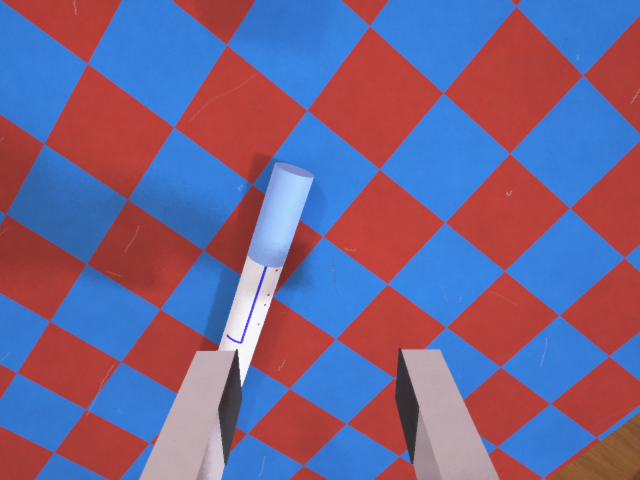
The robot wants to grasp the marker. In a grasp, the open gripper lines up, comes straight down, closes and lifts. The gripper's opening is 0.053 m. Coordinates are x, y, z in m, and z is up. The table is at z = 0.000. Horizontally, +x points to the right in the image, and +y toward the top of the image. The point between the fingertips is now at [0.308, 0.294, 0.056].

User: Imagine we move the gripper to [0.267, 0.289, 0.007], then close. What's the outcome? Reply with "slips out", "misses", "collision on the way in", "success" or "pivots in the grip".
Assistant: success
